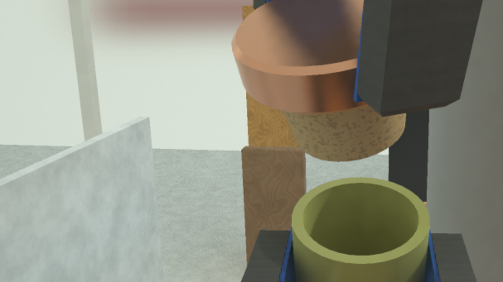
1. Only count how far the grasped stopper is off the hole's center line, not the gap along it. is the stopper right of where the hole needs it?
no
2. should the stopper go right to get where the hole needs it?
yes
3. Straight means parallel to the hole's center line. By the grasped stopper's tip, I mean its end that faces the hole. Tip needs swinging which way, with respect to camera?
Toward the camera.
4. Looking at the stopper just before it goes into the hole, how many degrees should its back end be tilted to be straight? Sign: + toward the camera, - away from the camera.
-5°
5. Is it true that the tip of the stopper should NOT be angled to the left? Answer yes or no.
no
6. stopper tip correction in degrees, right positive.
-9
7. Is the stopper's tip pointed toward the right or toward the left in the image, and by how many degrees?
Toward the right, 9°
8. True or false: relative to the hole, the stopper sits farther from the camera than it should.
False
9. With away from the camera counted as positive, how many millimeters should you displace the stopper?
1.2 mm
